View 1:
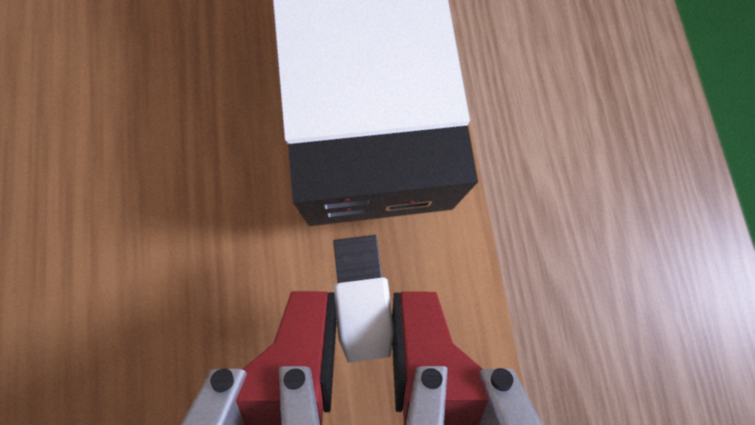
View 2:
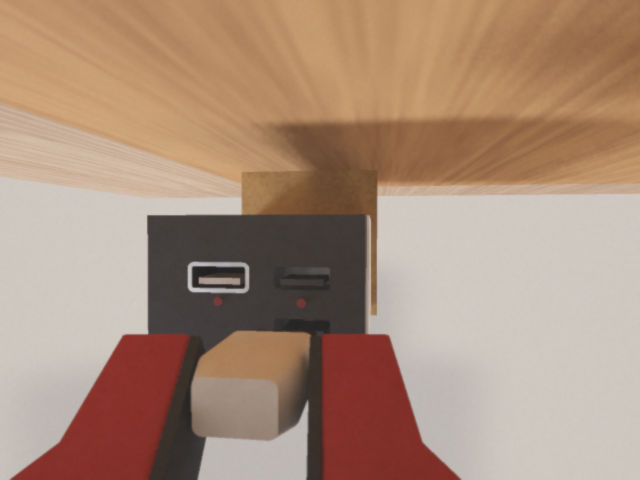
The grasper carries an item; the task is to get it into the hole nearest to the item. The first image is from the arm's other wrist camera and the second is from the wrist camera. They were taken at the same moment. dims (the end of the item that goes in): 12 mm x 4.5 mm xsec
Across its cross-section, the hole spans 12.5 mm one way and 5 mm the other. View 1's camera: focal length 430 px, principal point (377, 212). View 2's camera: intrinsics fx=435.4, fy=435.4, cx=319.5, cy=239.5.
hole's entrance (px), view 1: (346, 204)
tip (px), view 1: (354, 238)
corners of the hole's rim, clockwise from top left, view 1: (324, 204), (369, 199), (368, 204), (325, 208)
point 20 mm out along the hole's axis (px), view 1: (354, 275)
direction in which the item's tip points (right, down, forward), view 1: [-0.13, -0.97, 0.22]
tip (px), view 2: (287, 341)
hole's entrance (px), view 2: (301, 330)
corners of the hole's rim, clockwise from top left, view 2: (273, 318), (329, 319), (329, 342), (273, 341)
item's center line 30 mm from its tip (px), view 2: (239, 402)
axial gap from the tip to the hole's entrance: 10 mm
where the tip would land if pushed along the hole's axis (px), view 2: (296, 330)
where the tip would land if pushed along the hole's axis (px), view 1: (351, 204)
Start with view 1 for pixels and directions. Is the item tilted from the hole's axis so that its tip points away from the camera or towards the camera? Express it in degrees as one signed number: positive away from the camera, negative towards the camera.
1
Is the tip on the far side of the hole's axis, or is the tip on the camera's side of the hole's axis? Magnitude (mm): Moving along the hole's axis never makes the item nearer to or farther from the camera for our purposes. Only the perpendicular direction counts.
0 mm
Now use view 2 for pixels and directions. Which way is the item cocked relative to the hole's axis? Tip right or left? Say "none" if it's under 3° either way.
none
